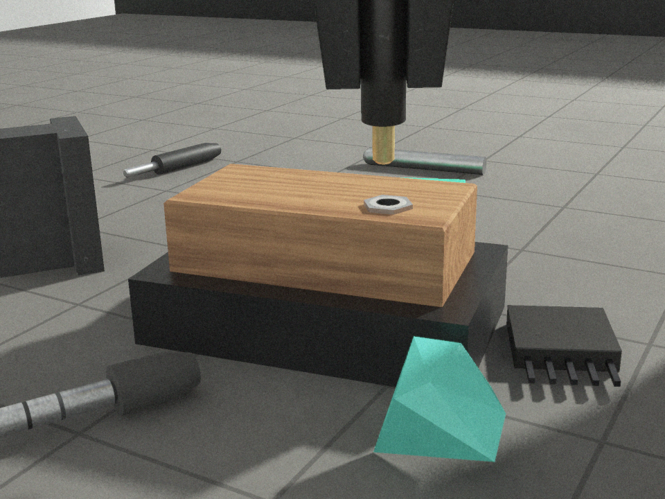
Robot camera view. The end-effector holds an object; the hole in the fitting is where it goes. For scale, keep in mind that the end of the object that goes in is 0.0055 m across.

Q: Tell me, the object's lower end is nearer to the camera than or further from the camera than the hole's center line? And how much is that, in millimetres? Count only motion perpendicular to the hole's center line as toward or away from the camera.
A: nearer, 3 mm
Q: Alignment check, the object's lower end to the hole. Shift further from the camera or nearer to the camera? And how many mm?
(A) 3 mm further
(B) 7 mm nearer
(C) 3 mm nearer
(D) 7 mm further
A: A
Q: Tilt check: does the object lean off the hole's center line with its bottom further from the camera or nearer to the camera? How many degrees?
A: further, 6.1°
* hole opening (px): [388, 202]
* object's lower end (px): [383, 161]
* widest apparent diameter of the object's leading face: 15 px
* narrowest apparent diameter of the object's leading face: 6 px
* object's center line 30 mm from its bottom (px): [383, 41]
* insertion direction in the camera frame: [0.02, 0.93, 0.36]
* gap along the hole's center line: 11 mm
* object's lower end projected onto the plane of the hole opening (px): [383, 205]
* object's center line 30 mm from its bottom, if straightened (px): [383, 39]
